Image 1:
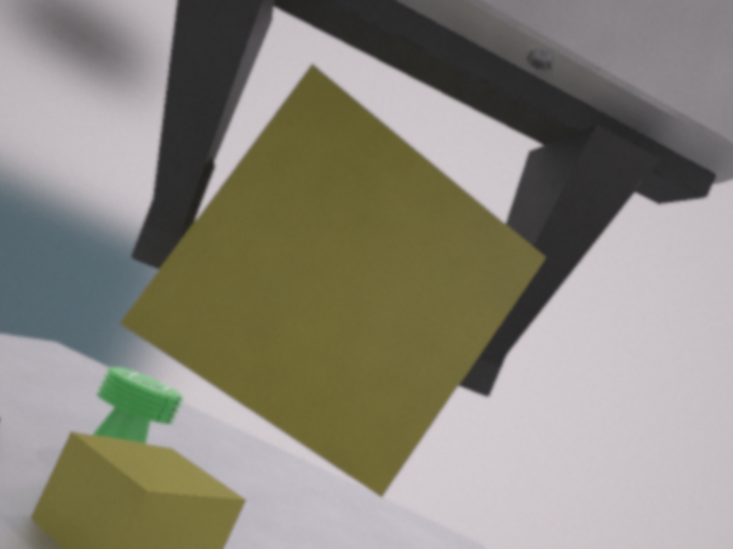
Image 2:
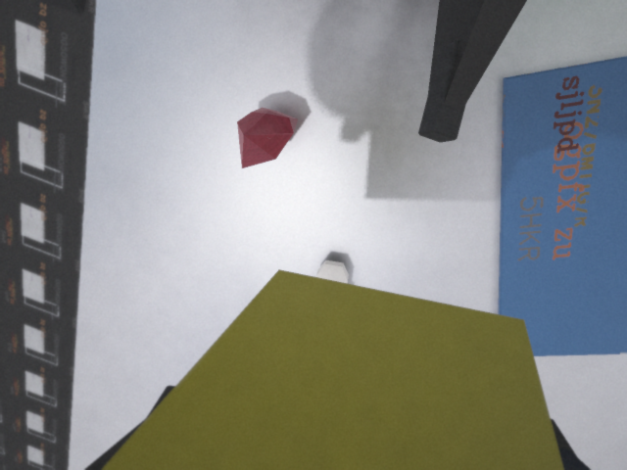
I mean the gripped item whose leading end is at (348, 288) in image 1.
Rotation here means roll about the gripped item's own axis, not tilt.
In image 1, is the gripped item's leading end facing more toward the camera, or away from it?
Toward
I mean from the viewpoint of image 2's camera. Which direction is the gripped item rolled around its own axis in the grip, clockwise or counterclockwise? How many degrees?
Clockwise, 14 degrees
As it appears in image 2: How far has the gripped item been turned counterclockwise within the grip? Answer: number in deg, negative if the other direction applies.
-14
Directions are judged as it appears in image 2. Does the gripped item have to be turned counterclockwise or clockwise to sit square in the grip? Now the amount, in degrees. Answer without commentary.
Counterclockwise, 14 degrees
